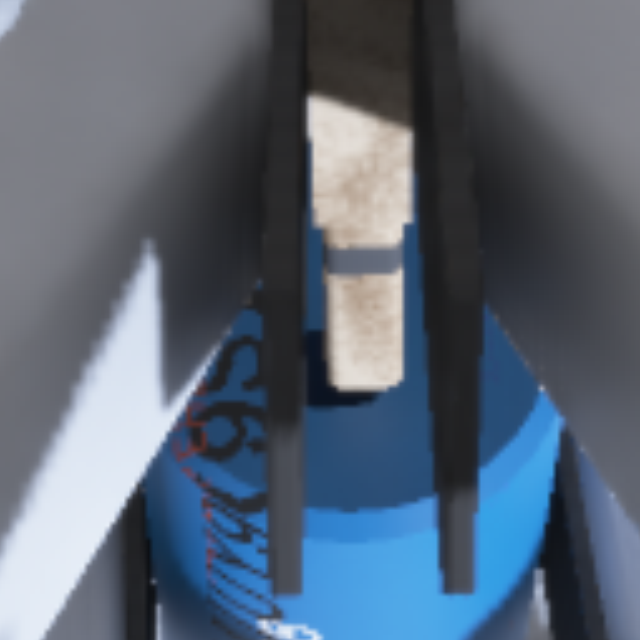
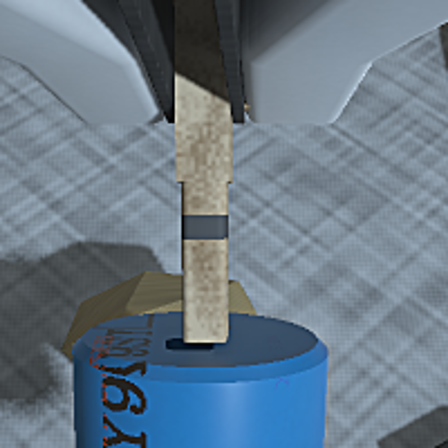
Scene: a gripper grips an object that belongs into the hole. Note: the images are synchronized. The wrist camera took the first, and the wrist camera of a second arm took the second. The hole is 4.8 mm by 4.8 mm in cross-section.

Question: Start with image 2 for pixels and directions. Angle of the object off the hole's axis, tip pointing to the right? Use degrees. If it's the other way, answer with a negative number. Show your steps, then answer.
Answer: Tip at (205, 339)
30 mm back along its center line: (204, 27)
If it were straight, that would be at (209, 21)
The difference has a component of 4.8 px to the left
At about 10.72 px/mm, that's 4.8 / 10.72 = 0.4 mm
Its tail end leans asin(0.4 / 30) = 1° that way, so its tip points to the right
Answer: 1

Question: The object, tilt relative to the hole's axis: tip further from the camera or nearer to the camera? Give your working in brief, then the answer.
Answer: If it were straight, the object would be seen about 76° from end-on
It's seen about 82° from end-on
Its tail end leans 82 - 76 = 6° further from the camera, so its tip points nearer to the camera
Answer: nearer

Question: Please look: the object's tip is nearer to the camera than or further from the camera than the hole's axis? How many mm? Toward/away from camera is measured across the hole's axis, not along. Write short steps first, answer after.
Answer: Image 2: tip at (205, 339), hole at (189, 344)
Image 1: tip at (364, 355), hole at (338, 366)
Let g be the gap along the axis, d the offset away from image 2's camera, and s the offset to the right in image 2
s ≈ 1.6 mm
In image 2 it looks 0.5 mm out along the axis: 0.97 g + 0.25 d = 0.5
In image 1 it looks 0.6 mm out along the axis: 0.48 g + 0.87 d + 0.09 s = 0.6
Solving: g = 0.4 mm, d = 0.3 mm
Answer: further, 0.3 mm

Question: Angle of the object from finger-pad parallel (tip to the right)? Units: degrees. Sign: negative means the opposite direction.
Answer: 1

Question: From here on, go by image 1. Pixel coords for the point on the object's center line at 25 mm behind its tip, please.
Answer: (359, 50)

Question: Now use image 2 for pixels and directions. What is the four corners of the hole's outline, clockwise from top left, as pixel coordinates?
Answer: (166, 338), (213, 338), (214, 350), (165, 350)

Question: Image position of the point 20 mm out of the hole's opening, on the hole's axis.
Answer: (191, 138)

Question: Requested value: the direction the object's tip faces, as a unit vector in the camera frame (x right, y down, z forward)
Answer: [0.00, 0.99, 0.16]

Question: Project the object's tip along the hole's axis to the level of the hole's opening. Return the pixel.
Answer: (205, 343)

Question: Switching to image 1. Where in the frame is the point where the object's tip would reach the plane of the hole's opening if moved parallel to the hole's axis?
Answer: (364, 359)

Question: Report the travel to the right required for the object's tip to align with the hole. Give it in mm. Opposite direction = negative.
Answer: -1.5

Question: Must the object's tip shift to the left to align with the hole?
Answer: yes

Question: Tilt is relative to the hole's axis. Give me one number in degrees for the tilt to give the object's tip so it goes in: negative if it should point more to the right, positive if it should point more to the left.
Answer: +2°

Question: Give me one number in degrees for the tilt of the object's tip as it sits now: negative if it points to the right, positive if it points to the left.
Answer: -2°
